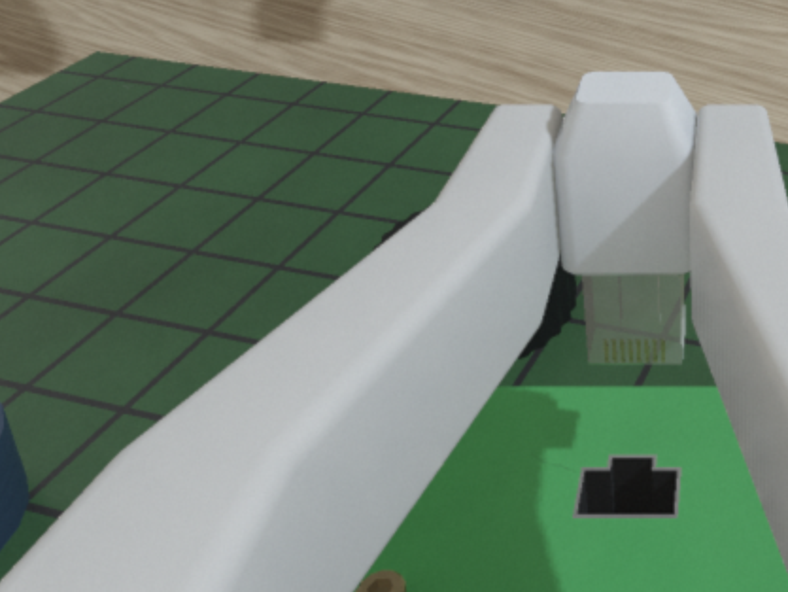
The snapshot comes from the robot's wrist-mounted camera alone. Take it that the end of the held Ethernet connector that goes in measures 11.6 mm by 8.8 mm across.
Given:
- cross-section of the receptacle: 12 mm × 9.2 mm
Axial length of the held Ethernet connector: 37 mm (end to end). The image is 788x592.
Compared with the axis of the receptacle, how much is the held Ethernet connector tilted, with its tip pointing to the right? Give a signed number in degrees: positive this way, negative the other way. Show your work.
Tip at (637, 347)
30 mm back along its center line: (627, 139)
If it were straight, that would be at (627, 139)
The difference has a component of 0.2 px to the right
At about 8.71 px/mm, that's 0.2 / 8.71 = 0.0 mm
Its upper end leans asin(0.0 / 30) = 0° that way
Final answer: 0
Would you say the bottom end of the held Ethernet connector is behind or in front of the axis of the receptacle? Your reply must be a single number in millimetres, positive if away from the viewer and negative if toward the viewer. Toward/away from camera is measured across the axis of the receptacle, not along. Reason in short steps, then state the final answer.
Tip at (637, 347), receptacle at (628, 492)
Gap along the axis ≈ 16.8 mm
Pushed straight in, it lands at (642, 448)
Its miss has a component of 42.0 px away from the viewer
Scale that way ≈ 5.98 px/mm
Offset = 42.0 / 5.98 = 7.0 mm
Final answer: 7.0
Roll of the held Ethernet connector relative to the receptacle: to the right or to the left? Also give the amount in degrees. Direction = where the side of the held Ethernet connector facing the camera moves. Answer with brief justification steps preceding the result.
Across its tip, its midline runs from (591, 347) to (683, 347)
Matched to the receptacle, that would run from (591, 347) to (683, 347)
So it's rolled about 0°
Final answer: 0°
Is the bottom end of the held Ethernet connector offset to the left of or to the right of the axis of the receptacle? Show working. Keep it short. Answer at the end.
Tip at (637, 347), receptacle at (628, 492)
Gap along the axis ≈ 16.8 mm
Pushed straight in, it lands at (642, 448)
Its miss has a component of 16.9 px to the right
Scale that way ≈ 7.81 px/mm
Offset = 16.9 / 7.81 = 2.2 mm
Final answer: Right
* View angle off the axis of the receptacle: 44°
